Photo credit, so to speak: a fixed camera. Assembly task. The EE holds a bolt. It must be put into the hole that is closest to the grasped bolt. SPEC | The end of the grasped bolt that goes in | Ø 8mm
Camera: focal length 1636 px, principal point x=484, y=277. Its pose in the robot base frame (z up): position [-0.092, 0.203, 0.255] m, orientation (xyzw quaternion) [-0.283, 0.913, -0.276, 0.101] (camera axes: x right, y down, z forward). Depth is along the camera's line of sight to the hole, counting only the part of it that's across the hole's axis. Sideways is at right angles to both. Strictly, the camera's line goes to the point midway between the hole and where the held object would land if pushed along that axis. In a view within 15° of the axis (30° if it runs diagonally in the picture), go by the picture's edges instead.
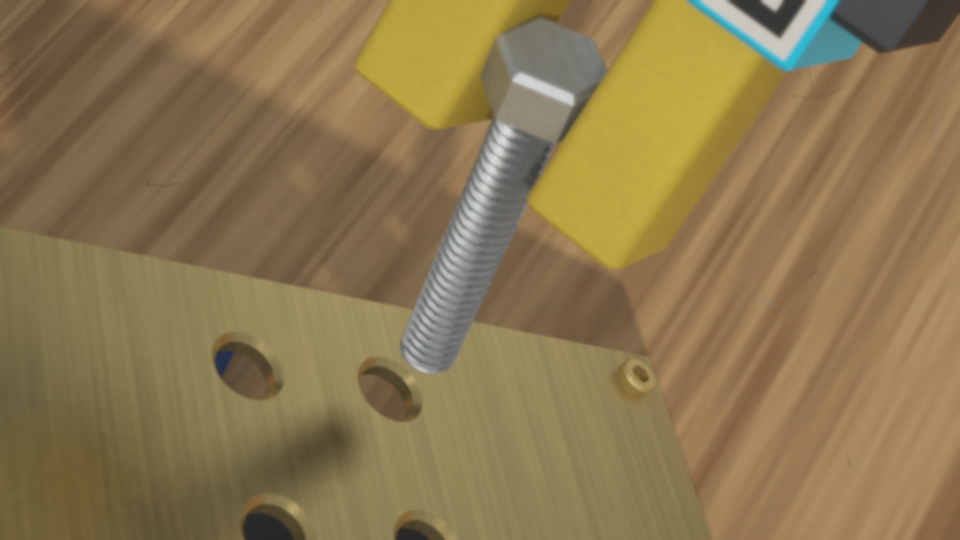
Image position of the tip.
x=426, y=352
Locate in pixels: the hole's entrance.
x=390, y=389
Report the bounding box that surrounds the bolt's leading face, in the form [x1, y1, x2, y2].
[399, 330, 453, 375]
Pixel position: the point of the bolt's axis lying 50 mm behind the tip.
x=547, y=76
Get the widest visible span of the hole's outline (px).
63 px
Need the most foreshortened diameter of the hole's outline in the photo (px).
42 px
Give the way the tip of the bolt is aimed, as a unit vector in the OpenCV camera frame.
[-0.30, 0.65, 0.70]
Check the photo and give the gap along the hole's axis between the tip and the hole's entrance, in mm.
10.3 mm
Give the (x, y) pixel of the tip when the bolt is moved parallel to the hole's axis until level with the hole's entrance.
x=385, y=393
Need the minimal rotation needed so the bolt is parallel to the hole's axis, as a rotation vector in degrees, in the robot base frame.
[11, -14, -2]
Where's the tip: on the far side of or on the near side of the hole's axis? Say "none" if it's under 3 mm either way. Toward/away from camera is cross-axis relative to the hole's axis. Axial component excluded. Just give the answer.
none
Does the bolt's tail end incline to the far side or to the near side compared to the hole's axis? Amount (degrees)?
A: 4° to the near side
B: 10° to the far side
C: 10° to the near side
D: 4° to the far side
C
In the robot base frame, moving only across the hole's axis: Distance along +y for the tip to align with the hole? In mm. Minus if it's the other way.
-1.2
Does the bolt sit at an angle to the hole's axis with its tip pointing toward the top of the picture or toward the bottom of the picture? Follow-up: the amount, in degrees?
Down, 14°
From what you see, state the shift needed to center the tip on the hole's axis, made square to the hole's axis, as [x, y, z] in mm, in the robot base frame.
[0.1, -1.2, -0.6]
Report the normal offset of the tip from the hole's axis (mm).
1.4 mm
